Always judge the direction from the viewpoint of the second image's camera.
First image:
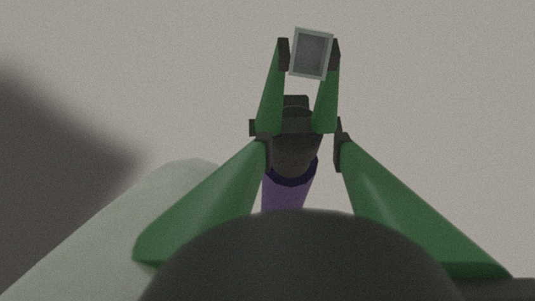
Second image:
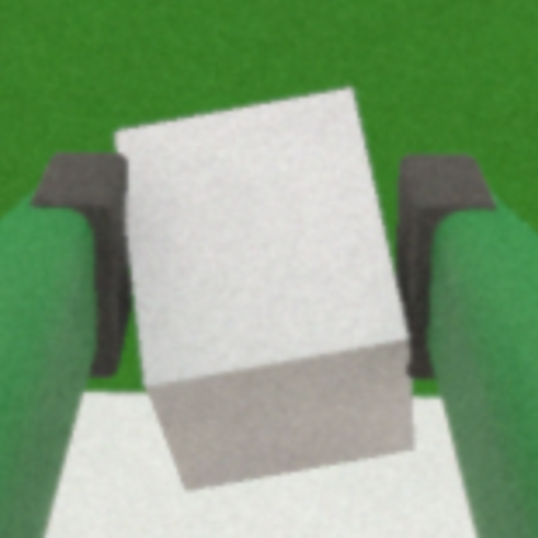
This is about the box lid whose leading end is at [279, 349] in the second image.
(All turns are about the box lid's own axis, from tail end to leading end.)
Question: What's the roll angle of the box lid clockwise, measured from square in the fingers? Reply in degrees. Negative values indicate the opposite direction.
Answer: -9
